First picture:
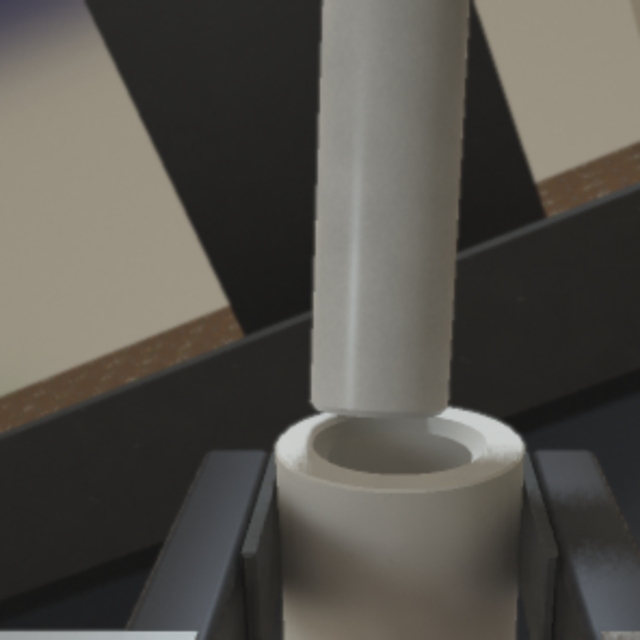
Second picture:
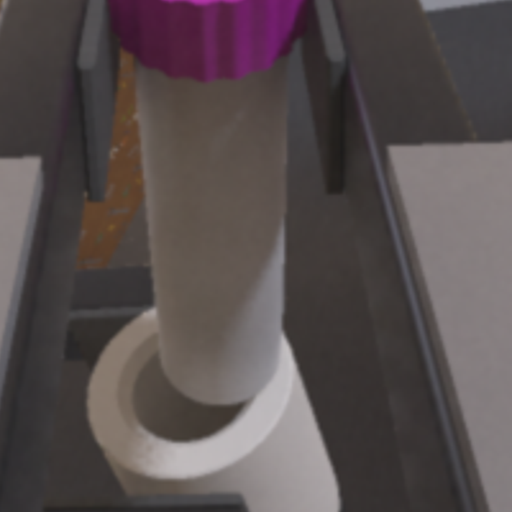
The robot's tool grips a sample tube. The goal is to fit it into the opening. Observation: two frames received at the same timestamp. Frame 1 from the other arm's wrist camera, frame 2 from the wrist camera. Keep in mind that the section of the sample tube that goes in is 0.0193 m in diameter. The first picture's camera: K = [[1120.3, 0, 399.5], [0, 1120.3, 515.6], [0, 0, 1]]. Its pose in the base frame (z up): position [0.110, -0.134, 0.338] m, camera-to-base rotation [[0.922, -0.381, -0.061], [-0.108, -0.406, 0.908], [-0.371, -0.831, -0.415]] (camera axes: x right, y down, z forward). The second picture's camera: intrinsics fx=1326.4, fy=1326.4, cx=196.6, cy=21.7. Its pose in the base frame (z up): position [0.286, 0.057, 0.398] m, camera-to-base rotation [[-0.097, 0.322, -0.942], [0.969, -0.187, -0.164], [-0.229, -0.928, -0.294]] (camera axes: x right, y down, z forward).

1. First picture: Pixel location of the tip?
[379, 411]
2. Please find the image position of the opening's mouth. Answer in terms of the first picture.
[399, 442]
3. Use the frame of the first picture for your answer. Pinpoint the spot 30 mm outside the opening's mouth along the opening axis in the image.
[399, 219]
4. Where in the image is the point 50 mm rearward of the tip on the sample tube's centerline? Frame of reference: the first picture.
[394, 34]
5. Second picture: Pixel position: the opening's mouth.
[188, 380]
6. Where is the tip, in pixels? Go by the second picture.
[220, 353]
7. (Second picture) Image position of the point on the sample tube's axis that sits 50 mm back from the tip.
[213, 149]
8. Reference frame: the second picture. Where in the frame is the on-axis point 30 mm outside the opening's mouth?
[136, 262]
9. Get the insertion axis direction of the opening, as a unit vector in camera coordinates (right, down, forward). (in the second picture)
[0.25, 0.74, 0.62]
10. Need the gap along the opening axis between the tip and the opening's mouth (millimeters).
3 mm
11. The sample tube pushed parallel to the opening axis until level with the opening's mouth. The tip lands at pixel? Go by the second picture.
[224, 362]
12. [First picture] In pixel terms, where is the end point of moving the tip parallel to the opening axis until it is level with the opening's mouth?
[379, 428]
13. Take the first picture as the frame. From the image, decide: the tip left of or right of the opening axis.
Left
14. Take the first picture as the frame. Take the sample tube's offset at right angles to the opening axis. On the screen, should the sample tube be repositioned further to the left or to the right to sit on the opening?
It should be repositioned further to the right.
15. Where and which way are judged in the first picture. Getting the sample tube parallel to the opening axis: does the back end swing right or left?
Left
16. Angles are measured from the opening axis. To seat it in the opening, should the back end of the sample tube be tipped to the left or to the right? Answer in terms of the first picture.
left
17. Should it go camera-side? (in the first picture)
Yes.
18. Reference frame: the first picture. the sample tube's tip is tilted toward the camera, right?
yes
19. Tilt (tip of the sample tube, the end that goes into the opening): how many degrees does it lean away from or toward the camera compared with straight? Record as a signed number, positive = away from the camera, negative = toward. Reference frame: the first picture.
-13°
